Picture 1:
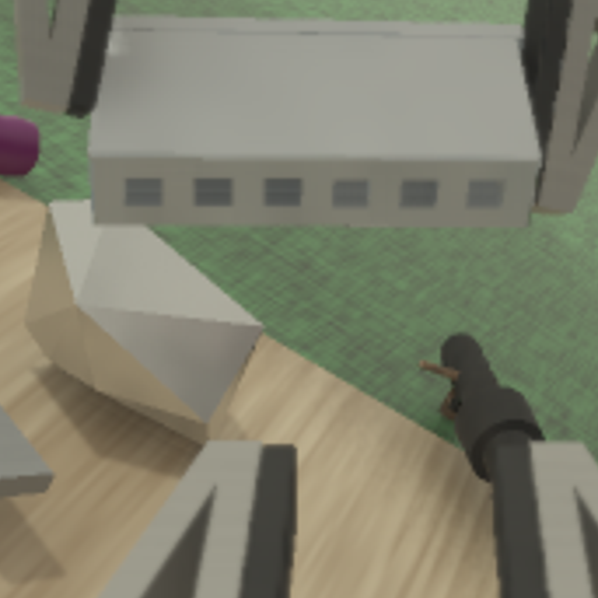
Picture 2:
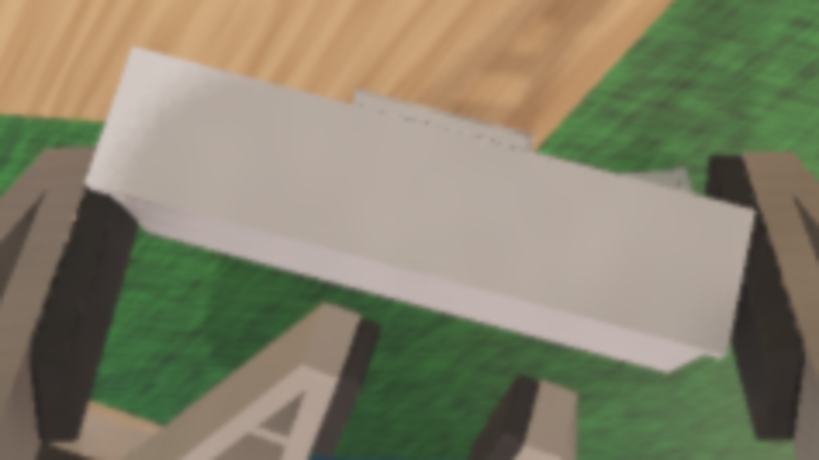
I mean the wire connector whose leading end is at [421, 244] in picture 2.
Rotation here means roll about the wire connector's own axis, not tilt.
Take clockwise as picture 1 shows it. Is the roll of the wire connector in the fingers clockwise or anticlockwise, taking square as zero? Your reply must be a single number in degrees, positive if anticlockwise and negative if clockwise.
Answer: 15

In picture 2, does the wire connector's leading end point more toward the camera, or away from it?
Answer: Away

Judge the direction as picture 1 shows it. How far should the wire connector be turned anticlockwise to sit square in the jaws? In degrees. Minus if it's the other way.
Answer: -15

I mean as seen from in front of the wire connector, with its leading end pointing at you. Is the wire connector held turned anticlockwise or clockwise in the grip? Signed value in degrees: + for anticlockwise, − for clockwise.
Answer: 15
